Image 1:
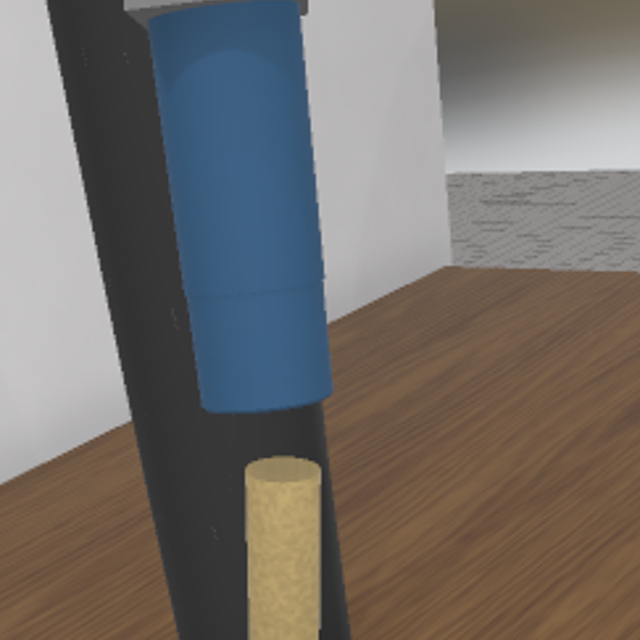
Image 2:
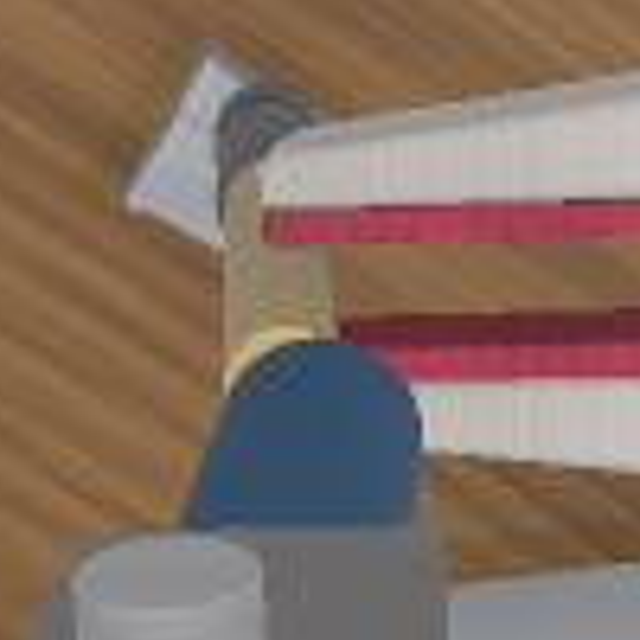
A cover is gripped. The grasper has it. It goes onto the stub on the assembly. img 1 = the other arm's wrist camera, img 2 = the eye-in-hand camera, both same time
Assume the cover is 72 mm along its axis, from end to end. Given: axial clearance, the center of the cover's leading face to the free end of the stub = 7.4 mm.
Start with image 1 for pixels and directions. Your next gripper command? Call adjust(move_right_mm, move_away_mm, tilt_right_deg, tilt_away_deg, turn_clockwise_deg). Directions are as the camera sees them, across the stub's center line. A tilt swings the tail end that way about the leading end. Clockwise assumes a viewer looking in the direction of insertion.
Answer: adjust(1.4, 2.1, 6, -8, 0)
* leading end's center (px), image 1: [267, 401]
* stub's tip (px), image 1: [283, 469]
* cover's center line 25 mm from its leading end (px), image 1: [233, 103]
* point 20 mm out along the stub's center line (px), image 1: [281, 254]
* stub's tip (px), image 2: [283, 384]
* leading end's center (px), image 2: [321, 433]
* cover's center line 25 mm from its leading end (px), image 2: [277, 602]
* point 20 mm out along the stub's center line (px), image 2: [289, 469]
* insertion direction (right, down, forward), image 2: [-0.01, -0.39, 0.92]
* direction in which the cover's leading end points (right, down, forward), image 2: [0.12, -0.49, 0.87]
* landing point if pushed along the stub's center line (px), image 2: [318, 403]
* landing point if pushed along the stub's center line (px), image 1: [268, 476]
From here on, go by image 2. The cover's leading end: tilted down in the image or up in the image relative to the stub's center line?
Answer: up
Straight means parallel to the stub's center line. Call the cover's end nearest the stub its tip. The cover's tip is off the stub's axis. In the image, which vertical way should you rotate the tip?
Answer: Down
